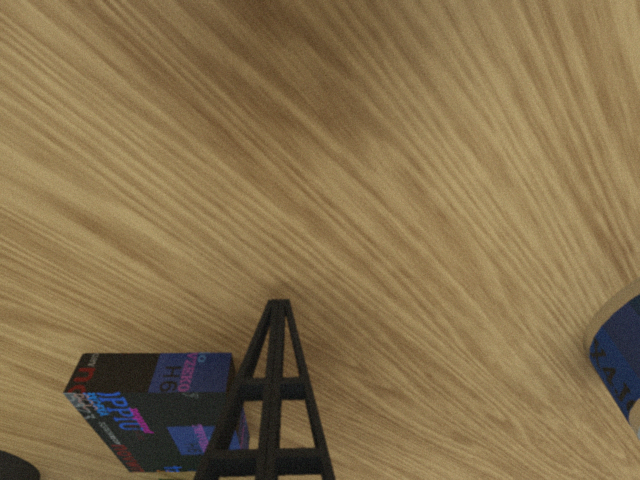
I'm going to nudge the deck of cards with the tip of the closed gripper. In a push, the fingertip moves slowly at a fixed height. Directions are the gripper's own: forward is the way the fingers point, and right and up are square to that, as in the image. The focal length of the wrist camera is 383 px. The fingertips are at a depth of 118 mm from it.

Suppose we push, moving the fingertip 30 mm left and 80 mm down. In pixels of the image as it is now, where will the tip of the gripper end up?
(223, 420)

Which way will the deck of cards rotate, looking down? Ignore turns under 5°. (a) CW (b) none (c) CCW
b

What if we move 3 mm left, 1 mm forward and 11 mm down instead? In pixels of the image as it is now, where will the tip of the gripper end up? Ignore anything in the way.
(272, 323)
